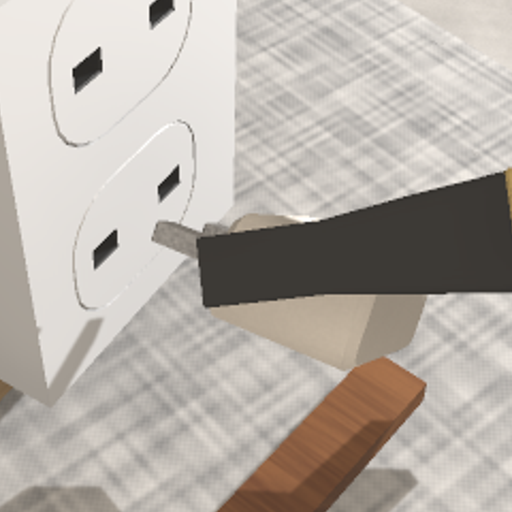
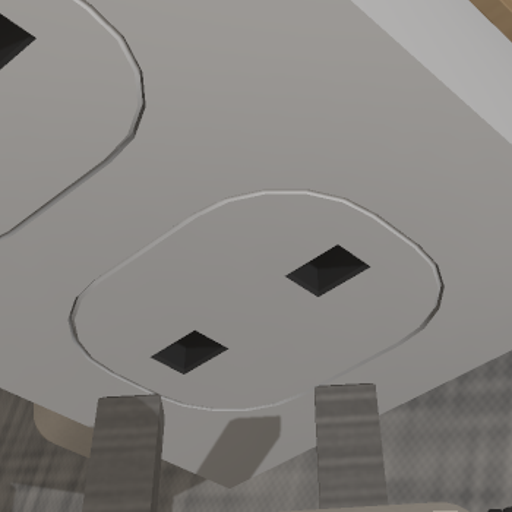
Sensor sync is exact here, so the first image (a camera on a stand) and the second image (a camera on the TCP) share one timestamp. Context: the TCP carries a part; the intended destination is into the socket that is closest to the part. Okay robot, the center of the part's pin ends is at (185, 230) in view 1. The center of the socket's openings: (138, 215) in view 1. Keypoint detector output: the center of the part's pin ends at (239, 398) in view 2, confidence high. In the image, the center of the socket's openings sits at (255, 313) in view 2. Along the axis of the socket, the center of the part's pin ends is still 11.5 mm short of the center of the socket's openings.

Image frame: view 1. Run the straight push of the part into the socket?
Not yet. Swing the part's tail end 3.3° toward the bottom of the picture, pivoting on its leading end. Twist it 41.7° anticlockwise, as seen from its tail end. Move the part 0.12 cm toward the bottom of the picture and 0.18 cm further from the camera. Then slide it straight in.
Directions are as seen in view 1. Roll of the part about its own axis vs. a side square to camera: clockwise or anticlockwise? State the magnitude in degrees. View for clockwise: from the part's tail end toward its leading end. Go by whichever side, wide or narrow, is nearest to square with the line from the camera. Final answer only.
anticlockwise, 8.4°
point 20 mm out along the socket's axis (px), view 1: (221, 254)
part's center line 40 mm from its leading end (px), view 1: (371, 303)
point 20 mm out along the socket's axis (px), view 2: (253, 482)
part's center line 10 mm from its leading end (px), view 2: (237, 488)
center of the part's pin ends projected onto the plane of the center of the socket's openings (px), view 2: (241, 306)
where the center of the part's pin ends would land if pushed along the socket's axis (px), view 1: (137, 208)
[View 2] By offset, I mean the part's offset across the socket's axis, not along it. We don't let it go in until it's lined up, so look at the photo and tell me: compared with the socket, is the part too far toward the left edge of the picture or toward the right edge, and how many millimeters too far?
Toward the left edge, 1.6 mm
